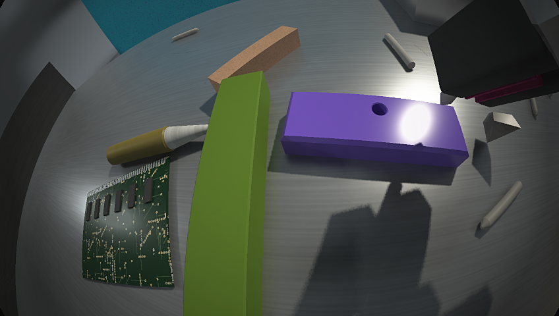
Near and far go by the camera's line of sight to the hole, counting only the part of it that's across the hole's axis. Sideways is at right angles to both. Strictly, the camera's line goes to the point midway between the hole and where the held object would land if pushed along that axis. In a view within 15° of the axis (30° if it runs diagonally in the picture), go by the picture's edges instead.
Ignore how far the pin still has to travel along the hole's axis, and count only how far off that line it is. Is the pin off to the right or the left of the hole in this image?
The right
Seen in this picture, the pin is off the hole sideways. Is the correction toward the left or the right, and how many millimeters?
Toward the left, 21 mm
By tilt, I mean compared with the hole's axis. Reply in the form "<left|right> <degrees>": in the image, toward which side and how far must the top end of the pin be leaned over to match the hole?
left 11
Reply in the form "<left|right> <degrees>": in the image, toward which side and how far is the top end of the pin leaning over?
right 11
